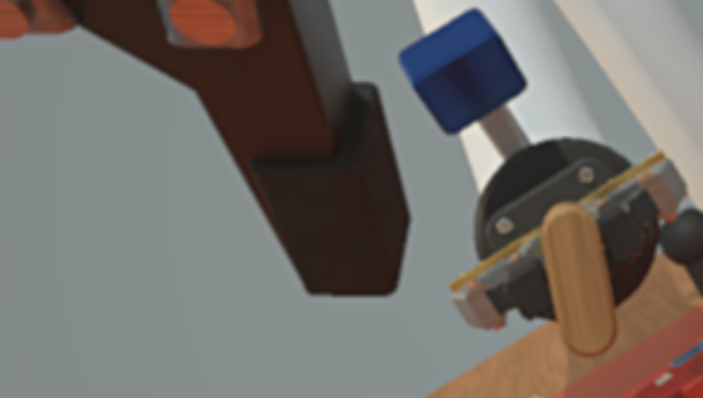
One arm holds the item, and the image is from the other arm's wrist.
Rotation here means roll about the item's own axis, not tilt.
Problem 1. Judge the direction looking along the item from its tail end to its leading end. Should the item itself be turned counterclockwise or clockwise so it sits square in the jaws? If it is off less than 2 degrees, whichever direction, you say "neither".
Clockwise
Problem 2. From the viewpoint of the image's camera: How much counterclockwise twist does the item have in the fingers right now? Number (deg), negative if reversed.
-21
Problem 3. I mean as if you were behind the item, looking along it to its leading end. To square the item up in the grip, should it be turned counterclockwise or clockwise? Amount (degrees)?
Clockwise, 21 degrees
